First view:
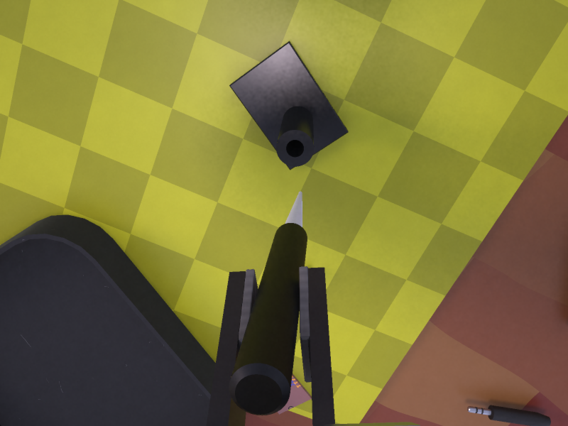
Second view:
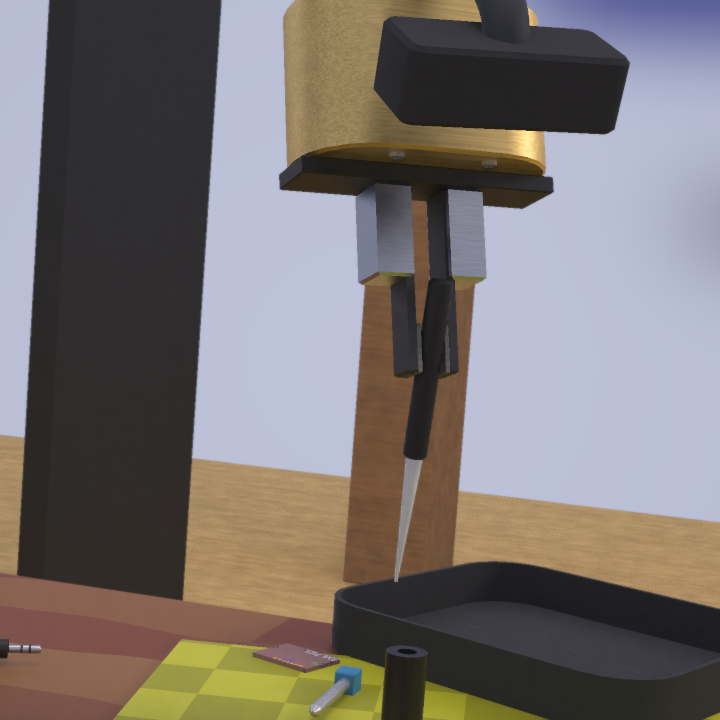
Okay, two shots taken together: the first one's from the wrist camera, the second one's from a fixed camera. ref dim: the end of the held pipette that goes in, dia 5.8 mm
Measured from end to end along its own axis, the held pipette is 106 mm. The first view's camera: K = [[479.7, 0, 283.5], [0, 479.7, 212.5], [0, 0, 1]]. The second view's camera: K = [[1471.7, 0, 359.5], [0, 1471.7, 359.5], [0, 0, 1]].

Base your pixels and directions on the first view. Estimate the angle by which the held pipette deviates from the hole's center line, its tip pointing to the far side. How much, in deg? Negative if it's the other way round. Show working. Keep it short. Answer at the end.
If it were straight, the held pipette would be seen about 21° from end-on
It's seen about 15° from end-on
Its back end leans 21 - 15 = 6° to the near side, so its tip points to the far side
Answer: +6
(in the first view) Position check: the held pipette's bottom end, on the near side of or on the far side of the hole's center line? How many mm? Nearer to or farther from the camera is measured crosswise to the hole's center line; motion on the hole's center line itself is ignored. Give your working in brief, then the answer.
The first view: tip at (300, 193), hole at (295, 148)
The second view: tip at (395, 581), hole at (407, 651)
Let g be the gap along the axis, d the offset away from the first view's camera, and s the offset to the right in the first view
s ≈ 3.1 mm
In the first view it looks 14.8 mm out along the axis: 0.27 g + 0.96 d - 0.03 s = 14.8
In the second view it looks 23.3 mm out along the axis: 0.96 g + 0.26 d - 0.08 s = 23.3
Solving: g = 22.0 mm, d = 9.3 mm
Answer: 9.3 mm to the far side
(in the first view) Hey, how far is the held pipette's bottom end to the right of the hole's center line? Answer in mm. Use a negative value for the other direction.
+3.1
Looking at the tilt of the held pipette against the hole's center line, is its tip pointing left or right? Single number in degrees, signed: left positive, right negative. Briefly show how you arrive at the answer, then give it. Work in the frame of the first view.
Tip at (300, 193)
50 mm back along its center line: (289, 245)
If it were straight, that would be at (296, 265)
The difference has a component of 8.8 px left
At about 4.09 px/mm, that's 8.8 / 4.09 = 2.2 mm
Its back end leans asin(2.2 / 50) = 3° that way, so its tip points right
Answer: -3
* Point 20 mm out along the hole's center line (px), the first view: (293, 164)
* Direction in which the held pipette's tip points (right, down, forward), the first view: [0.09, -0.29, 0.95]
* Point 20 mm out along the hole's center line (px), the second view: (411, 593)
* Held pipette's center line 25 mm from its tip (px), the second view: (406, 511)
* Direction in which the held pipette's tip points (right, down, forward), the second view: [-0.14, 0.98, 0.17]
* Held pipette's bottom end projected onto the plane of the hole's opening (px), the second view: (390, 643)
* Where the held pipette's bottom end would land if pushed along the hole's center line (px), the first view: (301, 172)
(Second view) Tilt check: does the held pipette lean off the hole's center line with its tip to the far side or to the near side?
Far side
